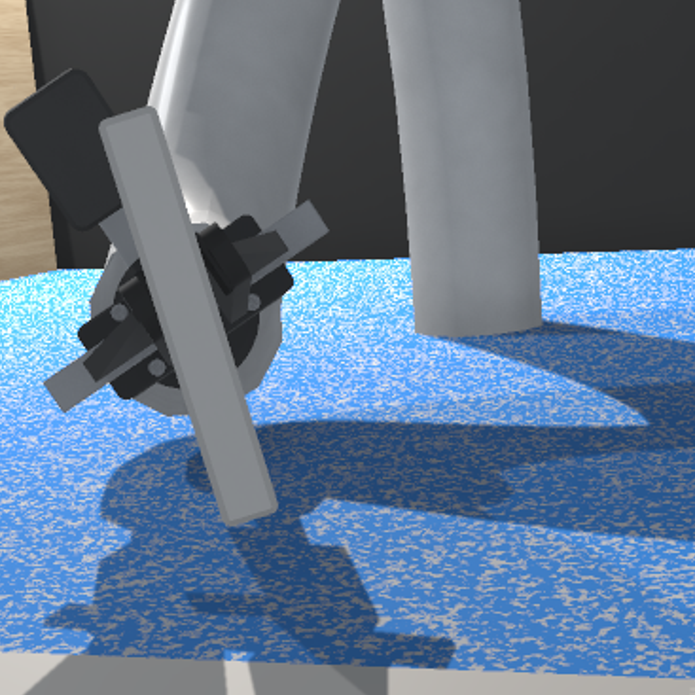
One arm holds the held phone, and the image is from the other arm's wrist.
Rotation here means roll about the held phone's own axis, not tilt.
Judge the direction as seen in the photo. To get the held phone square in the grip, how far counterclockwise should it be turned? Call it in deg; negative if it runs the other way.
17
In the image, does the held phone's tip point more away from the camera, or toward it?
Toward
